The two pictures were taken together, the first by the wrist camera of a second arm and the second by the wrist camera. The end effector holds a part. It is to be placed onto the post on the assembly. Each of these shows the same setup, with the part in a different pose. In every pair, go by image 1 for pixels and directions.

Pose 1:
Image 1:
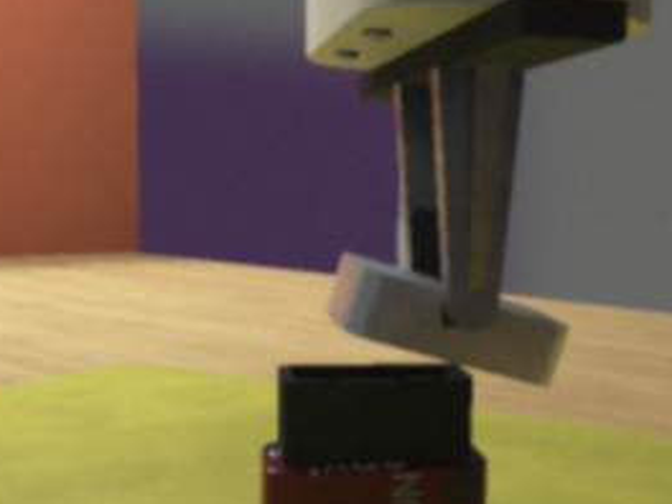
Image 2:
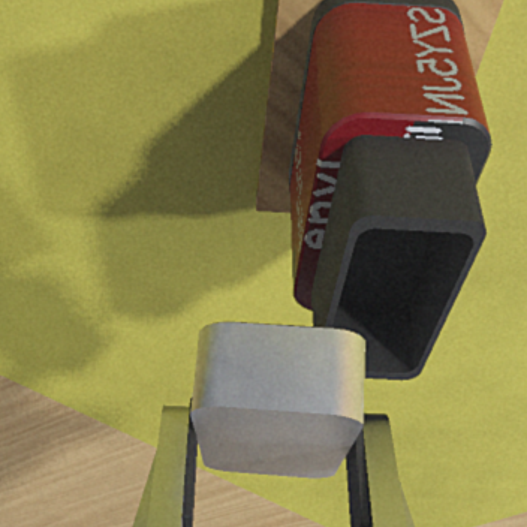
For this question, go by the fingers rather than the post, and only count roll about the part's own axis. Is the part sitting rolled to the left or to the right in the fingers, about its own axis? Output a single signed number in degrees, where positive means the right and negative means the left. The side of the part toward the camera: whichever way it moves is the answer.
+2
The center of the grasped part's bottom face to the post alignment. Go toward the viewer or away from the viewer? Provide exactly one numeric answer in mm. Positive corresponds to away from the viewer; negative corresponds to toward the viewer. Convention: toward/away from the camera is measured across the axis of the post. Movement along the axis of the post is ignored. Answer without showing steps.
+15.8
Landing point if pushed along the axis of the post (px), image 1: x=436, y=386
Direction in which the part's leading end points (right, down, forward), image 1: [-0.31, 0.95, 0.09]
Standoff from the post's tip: 7.7 mm

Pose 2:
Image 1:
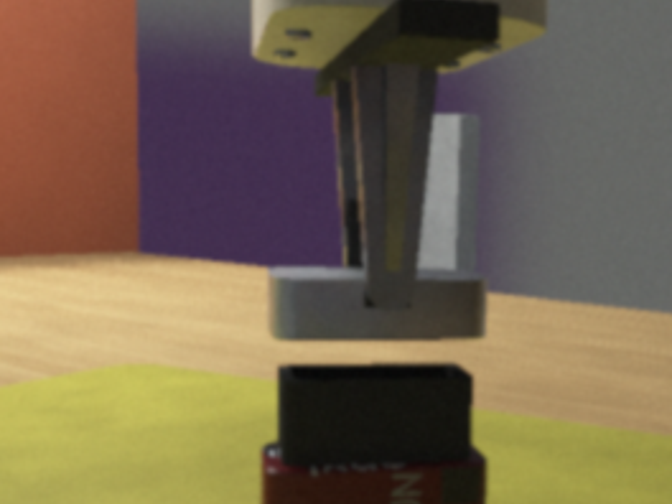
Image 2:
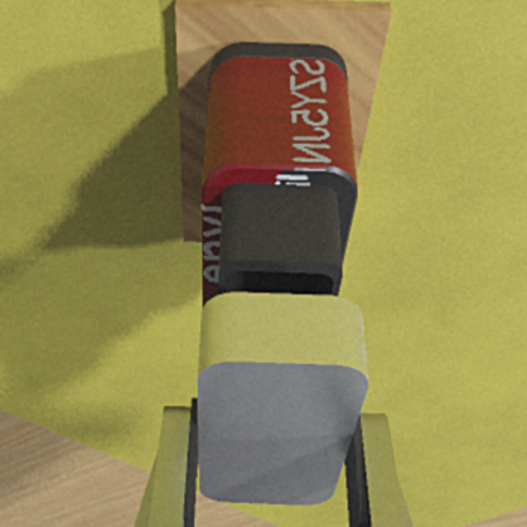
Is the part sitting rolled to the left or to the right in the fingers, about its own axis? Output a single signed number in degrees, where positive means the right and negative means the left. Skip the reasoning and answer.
0
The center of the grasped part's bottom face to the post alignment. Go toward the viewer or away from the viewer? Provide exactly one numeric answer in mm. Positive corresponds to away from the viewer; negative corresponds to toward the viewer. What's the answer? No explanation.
0.0
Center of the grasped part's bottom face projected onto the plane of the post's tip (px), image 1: x=374, y=371
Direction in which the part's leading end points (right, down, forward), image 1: [-0.03, 0.99, 0.14]
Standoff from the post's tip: 8.7 mm
